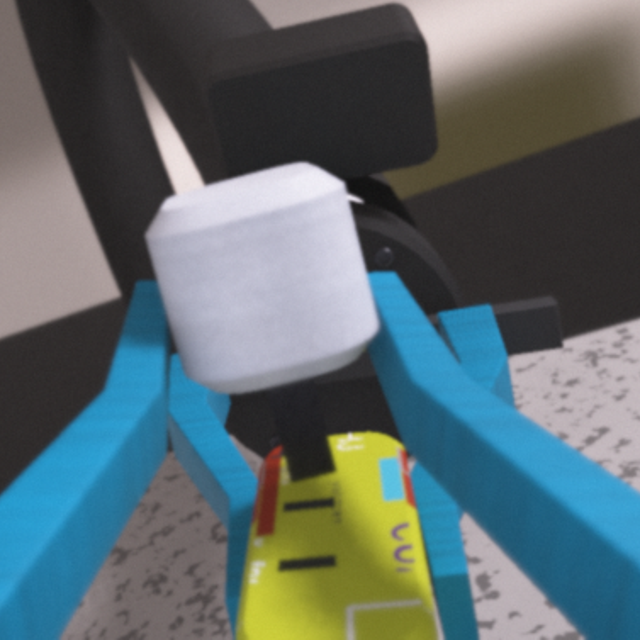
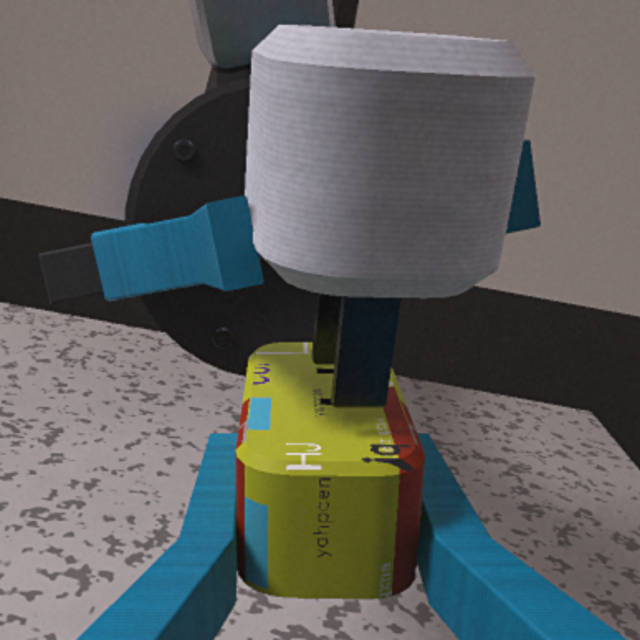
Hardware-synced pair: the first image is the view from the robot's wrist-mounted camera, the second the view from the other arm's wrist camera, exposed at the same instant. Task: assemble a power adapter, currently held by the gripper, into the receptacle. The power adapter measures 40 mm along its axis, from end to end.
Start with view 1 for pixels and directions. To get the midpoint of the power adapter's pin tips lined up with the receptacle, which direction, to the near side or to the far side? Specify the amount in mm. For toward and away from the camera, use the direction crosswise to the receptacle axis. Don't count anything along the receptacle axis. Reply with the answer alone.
11.1 mm to the near side

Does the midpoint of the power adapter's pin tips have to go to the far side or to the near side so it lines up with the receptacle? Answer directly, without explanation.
Near side

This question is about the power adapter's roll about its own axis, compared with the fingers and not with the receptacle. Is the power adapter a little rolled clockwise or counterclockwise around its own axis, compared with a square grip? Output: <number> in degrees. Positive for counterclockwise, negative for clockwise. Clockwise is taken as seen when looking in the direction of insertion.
-1

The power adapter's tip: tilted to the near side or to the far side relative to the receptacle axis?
Near side

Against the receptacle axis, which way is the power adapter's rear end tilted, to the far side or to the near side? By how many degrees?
5° to the far side

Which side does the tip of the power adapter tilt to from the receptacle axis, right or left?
Right

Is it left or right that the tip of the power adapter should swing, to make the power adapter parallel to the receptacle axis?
Left

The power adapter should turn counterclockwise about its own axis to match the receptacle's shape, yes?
No

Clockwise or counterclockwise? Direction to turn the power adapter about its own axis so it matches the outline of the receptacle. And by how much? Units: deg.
9° clockwise

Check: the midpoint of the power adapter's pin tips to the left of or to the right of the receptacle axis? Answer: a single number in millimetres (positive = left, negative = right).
-2.1

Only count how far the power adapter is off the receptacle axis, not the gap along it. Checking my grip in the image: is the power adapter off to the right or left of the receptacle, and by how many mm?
Right, 2.1 mm
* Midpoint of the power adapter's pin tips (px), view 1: x=308, y=457
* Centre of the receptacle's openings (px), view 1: x=308, y=532
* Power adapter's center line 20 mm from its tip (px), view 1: x=273, y=323
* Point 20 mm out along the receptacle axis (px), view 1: x=278, y=390
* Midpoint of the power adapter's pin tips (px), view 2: x=346, y=383
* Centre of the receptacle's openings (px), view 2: x=343, y=385
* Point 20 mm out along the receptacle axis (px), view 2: x=349, y=240
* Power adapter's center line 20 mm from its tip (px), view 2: x=364, y=223
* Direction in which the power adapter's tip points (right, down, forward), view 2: [-0.06, 0.90, 0.43]
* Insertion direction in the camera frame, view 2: [0.00, 0.94, 0.35]
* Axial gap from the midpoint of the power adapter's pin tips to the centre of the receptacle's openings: 4.3 mm
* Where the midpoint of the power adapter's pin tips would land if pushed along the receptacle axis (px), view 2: x=344, y=415
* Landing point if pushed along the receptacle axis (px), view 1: x=314, y=484

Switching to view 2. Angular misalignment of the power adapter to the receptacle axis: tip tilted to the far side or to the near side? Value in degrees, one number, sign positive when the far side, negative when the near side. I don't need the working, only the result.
+5

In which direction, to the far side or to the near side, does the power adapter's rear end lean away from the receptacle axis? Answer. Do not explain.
Near side
